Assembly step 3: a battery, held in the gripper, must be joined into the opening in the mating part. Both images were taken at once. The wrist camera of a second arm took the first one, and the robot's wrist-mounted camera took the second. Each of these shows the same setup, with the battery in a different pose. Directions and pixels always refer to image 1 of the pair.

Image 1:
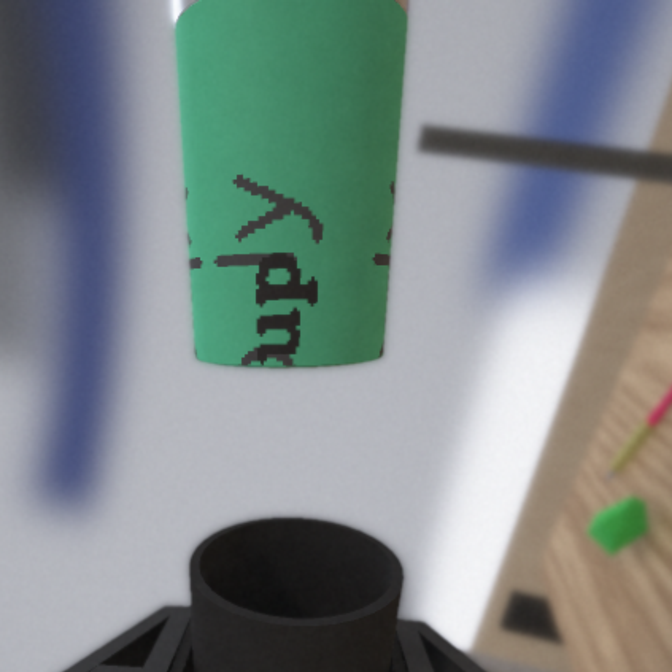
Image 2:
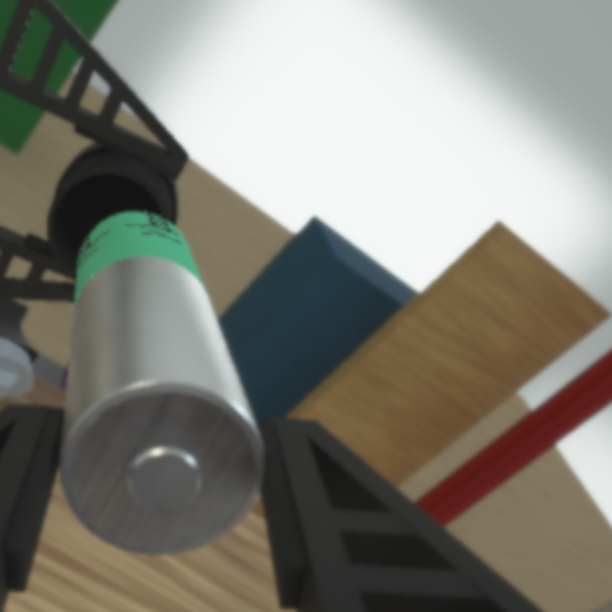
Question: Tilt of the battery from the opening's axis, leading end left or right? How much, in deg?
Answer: 2 degrees right
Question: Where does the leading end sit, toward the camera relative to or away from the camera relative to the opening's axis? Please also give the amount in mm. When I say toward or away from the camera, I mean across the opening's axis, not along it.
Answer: 6.6 mm away
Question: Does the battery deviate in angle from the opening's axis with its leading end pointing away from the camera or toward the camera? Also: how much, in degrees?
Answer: 5 degrees toward
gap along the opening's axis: 22.5 mm

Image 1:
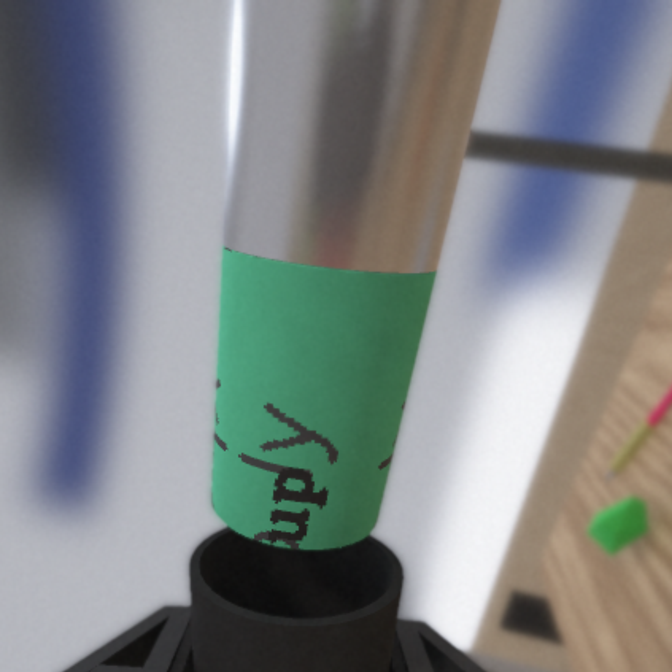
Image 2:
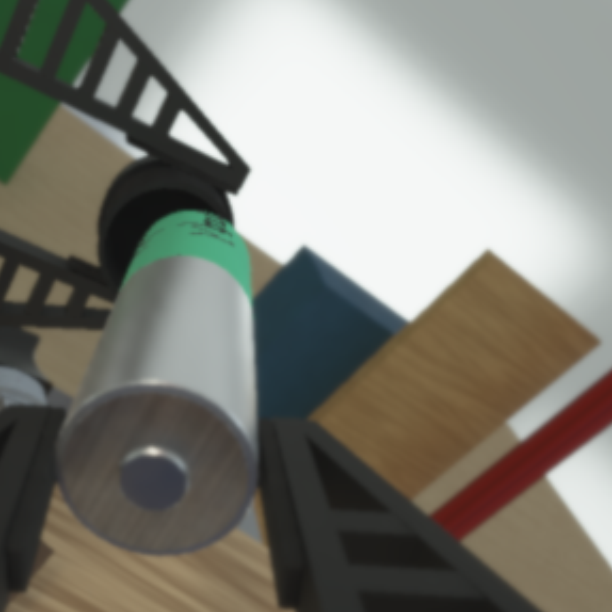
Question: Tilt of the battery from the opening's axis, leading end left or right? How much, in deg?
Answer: 4 degrees left
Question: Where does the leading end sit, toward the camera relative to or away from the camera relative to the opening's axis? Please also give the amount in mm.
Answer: 4.9 mm away
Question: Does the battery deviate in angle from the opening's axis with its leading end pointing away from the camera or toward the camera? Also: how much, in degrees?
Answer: 3 degrees away
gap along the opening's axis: 5.2 mm

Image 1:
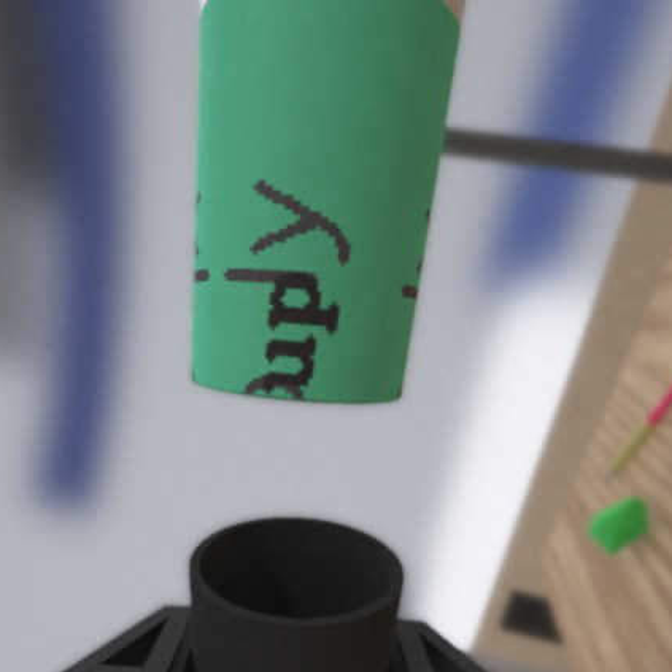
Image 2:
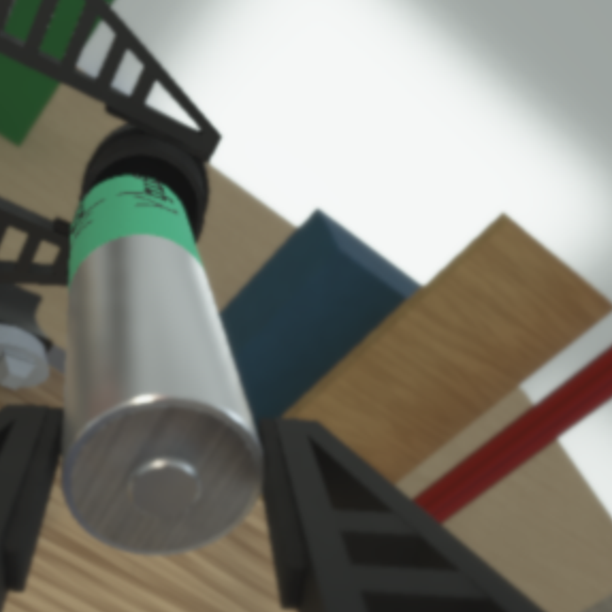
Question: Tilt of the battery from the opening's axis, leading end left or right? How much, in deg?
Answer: 3 degrees left
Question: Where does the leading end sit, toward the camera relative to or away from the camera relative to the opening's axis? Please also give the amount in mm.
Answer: 1.7 mm toward
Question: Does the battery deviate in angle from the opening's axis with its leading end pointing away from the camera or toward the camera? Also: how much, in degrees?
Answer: 8 degrees toward
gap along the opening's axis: 20.9 mm

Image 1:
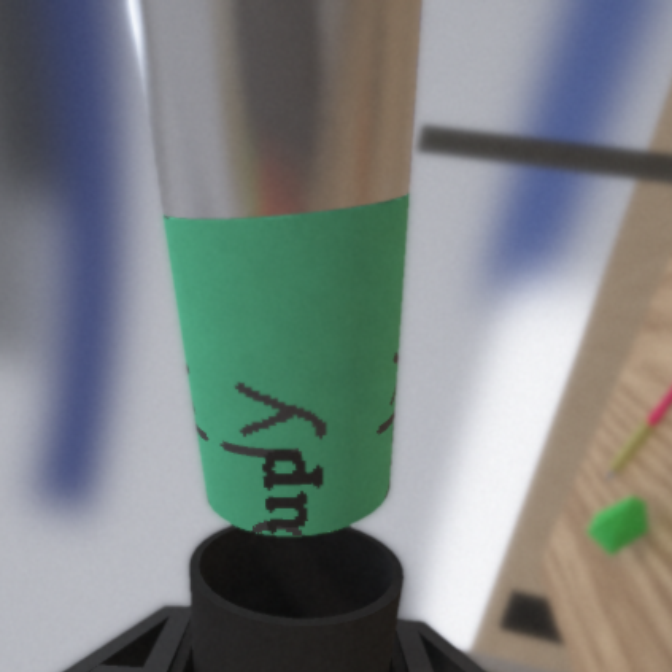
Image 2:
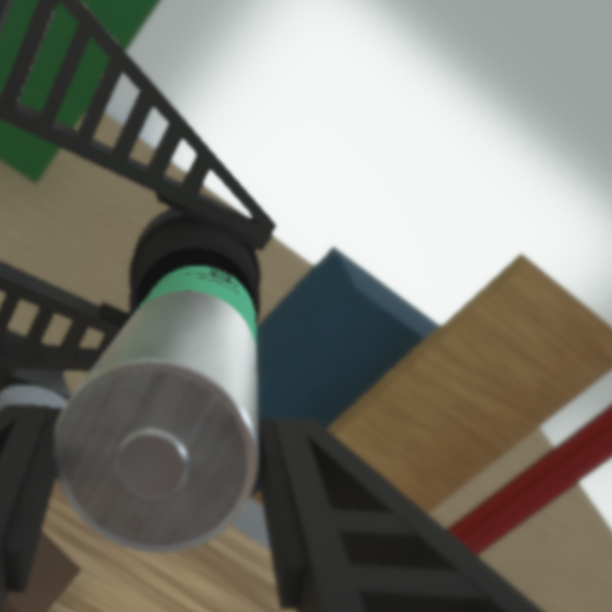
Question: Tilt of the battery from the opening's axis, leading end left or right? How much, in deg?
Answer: 5 degrees right
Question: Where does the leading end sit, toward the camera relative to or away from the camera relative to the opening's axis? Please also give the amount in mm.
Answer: 0.8 mm away
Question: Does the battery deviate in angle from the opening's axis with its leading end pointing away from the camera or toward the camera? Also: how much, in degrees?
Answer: 7 degrees away
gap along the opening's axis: 9.5 mm

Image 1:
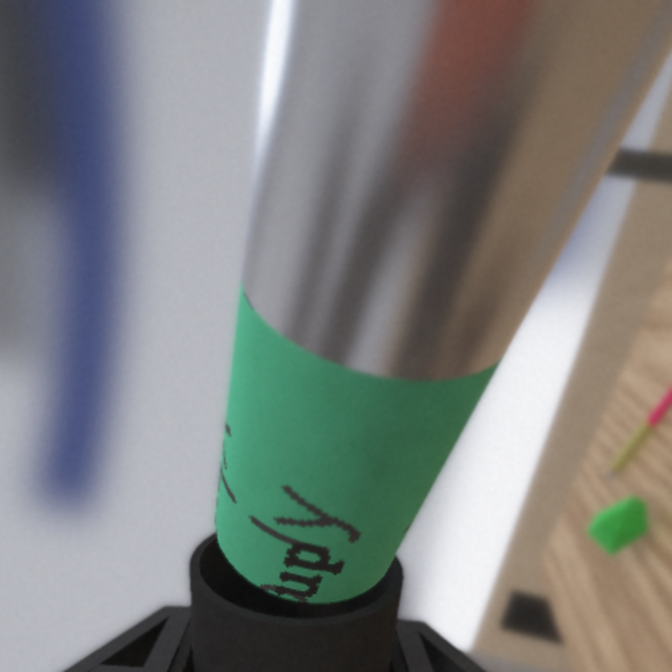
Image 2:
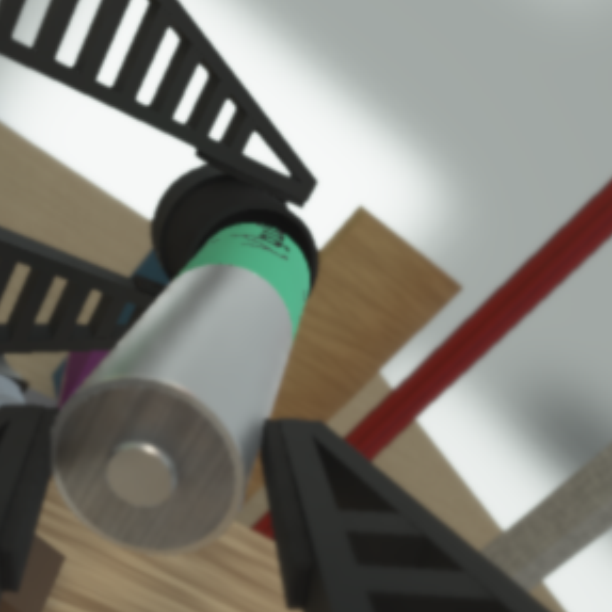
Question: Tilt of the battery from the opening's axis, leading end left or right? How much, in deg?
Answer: 9 degrees left
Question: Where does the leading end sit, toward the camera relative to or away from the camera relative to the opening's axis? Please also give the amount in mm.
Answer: 1.6 mm toward
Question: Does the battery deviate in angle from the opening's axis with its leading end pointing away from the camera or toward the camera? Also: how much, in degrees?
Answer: 23 degrees away
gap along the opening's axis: 5.6 mm

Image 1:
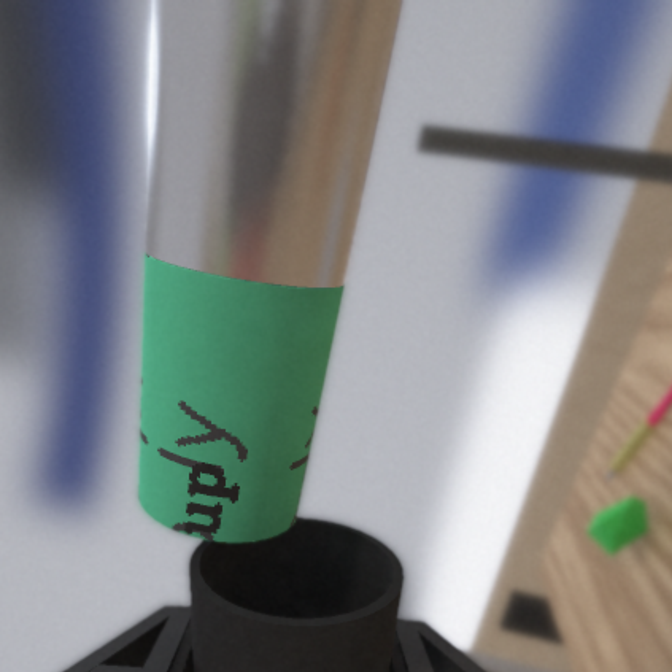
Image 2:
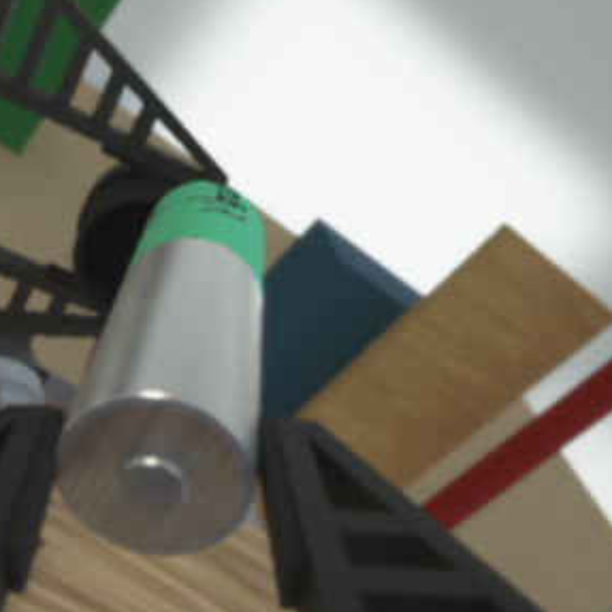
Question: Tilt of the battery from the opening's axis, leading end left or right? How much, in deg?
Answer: 7 degrees left
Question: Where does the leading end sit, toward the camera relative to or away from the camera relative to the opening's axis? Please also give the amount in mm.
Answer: 8.6 mm away
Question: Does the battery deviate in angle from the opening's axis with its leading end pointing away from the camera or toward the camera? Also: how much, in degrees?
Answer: 3 degrees away
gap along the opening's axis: 4.0 mm
